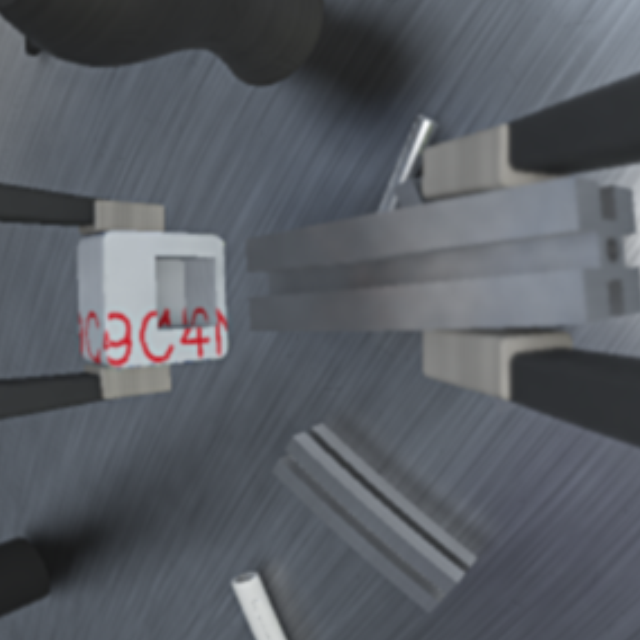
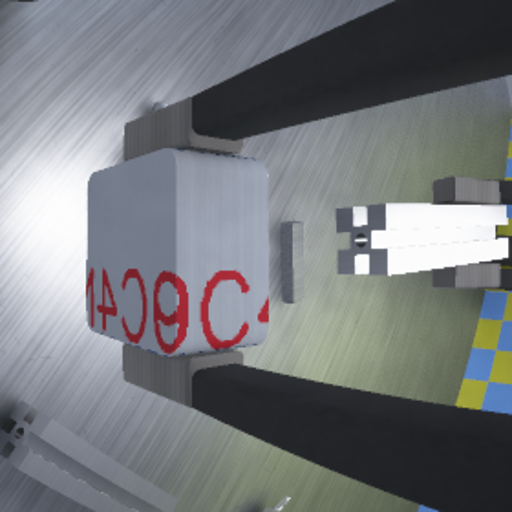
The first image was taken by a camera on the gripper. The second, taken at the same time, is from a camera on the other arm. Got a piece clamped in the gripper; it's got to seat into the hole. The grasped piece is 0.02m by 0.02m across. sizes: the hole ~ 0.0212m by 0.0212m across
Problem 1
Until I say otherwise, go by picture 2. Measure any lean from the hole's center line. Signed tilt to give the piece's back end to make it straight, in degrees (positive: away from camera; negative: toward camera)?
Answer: +3°

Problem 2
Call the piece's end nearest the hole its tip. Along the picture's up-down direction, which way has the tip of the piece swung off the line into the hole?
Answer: Downward

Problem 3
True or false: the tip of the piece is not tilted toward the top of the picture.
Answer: True

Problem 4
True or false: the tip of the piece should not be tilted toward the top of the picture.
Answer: False

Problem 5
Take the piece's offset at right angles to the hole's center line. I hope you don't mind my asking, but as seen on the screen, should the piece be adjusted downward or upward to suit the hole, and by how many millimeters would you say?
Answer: Downward, 1.4 mm

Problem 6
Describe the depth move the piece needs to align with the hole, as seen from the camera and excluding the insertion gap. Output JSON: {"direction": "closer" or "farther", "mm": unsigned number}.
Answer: {"direction": "farther", "mm": 5.7}

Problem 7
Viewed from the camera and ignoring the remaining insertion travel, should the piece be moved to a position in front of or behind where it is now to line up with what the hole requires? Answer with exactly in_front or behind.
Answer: behind
